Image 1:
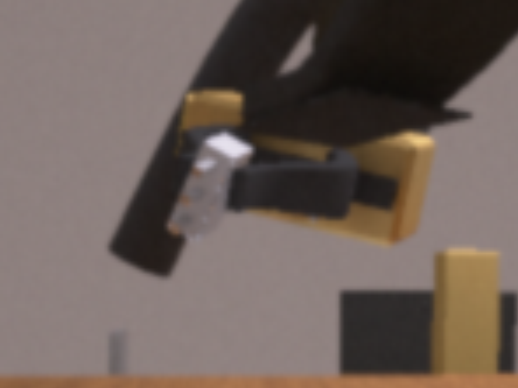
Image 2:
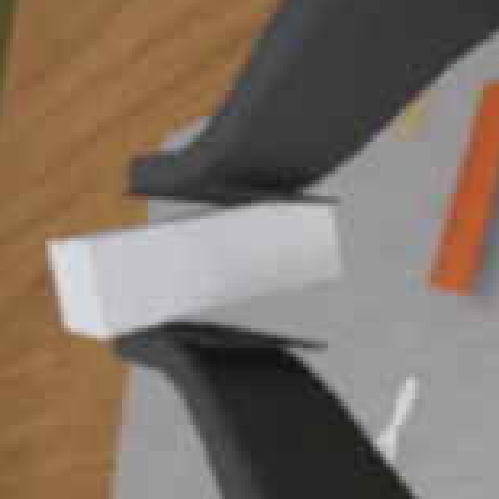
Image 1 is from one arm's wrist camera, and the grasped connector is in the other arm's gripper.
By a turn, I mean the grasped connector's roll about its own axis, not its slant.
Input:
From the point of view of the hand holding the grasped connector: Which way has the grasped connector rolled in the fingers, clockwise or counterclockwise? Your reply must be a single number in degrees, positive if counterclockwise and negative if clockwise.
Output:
16.6
